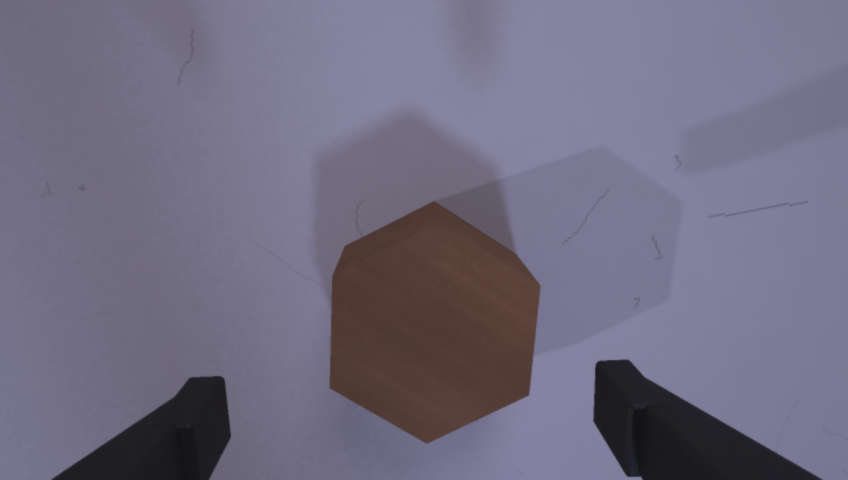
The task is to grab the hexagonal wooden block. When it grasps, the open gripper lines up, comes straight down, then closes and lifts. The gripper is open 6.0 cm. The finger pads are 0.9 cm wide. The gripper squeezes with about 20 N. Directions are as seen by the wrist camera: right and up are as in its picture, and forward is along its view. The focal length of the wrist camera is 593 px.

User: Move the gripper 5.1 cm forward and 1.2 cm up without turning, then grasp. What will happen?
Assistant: It's held firmly, and lifts cleanly.
